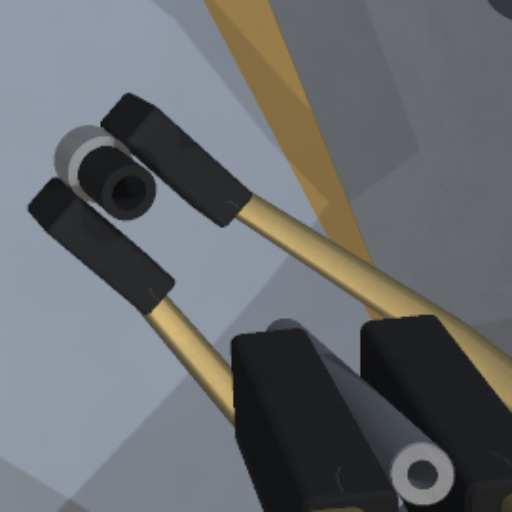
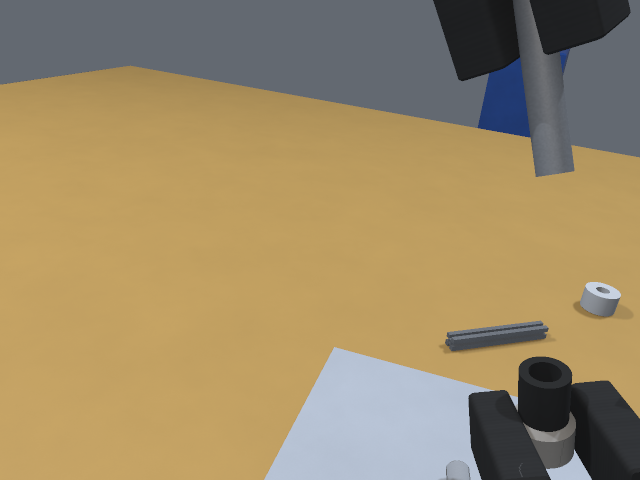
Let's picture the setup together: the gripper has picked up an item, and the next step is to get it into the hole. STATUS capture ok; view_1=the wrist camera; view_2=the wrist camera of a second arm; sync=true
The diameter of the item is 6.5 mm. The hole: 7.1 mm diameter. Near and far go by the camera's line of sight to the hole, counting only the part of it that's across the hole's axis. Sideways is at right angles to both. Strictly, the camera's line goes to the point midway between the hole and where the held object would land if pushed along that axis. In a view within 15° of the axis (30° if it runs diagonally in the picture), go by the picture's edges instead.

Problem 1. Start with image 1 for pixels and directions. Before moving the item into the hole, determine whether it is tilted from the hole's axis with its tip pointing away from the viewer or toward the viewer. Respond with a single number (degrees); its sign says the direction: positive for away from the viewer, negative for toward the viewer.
+21

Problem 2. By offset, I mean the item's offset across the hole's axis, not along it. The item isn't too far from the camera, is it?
Yes, it is.

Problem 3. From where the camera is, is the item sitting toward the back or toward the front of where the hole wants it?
back

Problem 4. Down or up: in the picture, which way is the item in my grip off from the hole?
down
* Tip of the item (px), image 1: (286, 339)
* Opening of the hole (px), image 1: (129, 193)
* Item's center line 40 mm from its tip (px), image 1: (386, 439)
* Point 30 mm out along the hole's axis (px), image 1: (204, 254)
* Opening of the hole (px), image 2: (544, 371)
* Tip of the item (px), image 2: (554, 174)
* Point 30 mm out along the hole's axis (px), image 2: (549, 254)
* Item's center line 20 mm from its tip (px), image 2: (540, 62)
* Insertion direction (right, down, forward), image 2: [0.14, 0.90, 0.42]
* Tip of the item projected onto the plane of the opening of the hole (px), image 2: (545, 391)
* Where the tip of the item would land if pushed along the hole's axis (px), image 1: (143, 219)

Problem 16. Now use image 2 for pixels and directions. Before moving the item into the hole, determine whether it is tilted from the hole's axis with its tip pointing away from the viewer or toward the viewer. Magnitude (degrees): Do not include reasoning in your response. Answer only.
Toward, 19 degrees

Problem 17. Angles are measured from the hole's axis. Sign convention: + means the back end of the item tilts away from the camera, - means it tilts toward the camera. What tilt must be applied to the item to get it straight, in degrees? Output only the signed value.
-19

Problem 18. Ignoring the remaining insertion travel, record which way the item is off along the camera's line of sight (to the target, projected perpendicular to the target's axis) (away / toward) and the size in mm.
Toward, 7 mm

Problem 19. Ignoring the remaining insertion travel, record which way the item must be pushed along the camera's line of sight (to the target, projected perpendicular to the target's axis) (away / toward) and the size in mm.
Away, 7 mm
